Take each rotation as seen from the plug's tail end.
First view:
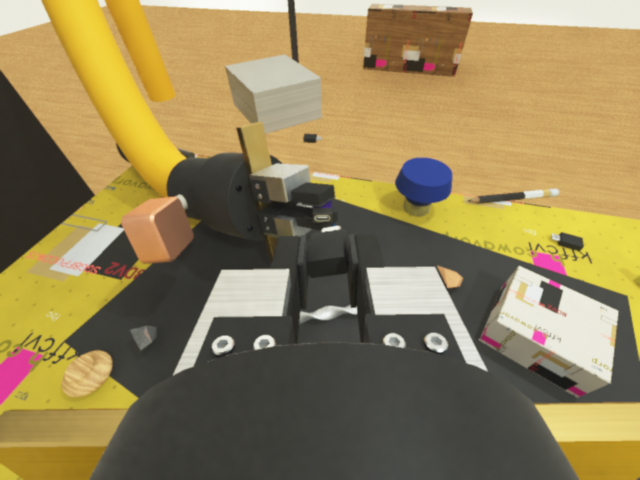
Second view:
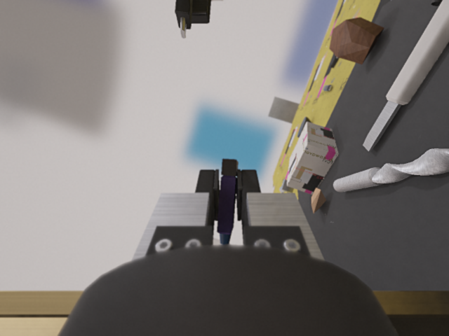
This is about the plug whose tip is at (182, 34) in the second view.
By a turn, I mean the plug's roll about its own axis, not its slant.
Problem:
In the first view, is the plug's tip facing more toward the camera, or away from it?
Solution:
away

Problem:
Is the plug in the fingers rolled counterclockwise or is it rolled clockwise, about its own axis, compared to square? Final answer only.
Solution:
counterclockwise
